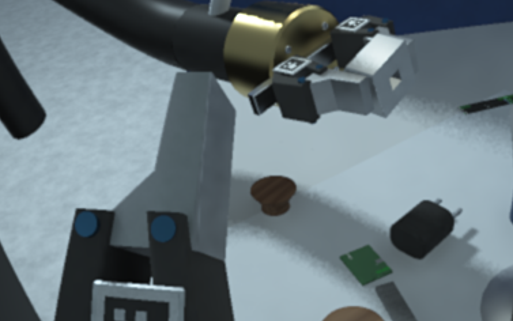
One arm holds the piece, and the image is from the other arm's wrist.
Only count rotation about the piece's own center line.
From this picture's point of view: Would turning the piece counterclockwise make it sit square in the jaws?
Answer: No
